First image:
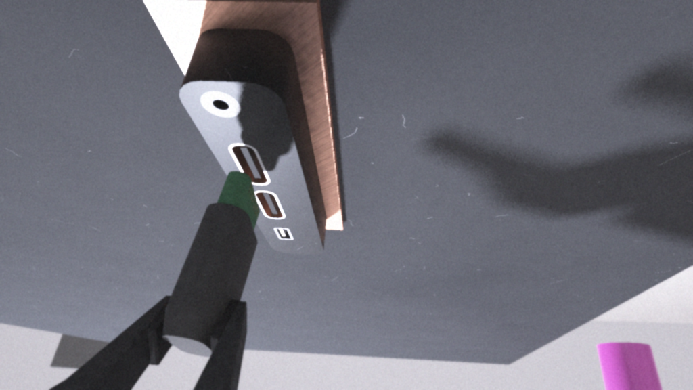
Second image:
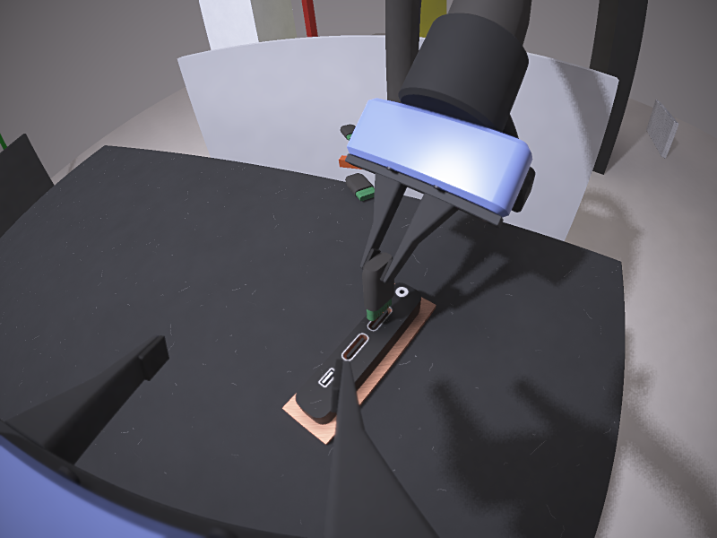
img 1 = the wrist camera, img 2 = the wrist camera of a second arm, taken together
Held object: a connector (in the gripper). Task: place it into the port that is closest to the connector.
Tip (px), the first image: (245, 193)
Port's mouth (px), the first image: (250, 166)
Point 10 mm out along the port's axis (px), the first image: (244, 193)
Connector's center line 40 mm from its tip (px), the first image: (199, 323)
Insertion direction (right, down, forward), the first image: [0.07, -0.89, 0.45]
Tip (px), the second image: (379, 310)
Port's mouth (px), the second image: (379, 318)
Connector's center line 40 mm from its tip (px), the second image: (378, 268)
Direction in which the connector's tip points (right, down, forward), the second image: [0.06, 0.76, 0.64]
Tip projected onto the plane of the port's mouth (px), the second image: (380, 318)
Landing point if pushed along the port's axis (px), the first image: (251, 166)

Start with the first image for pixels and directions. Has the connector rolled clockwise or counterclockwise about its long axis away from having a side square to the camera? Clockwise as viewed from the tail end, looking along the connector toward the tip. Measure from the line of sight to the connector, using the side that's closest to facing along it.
Counterclockwise

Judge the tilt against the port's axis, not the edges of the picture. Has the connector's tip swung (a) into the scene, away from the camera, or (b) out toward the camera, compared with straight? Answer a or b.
a

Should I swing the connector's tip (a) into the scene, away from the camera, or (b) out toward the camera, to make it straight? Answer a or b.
b

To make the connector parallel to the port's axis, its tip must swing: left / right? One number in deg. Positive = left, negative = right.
+6

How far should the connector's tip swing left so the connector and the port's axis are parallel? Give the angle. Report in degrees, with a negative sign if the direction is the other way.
+6
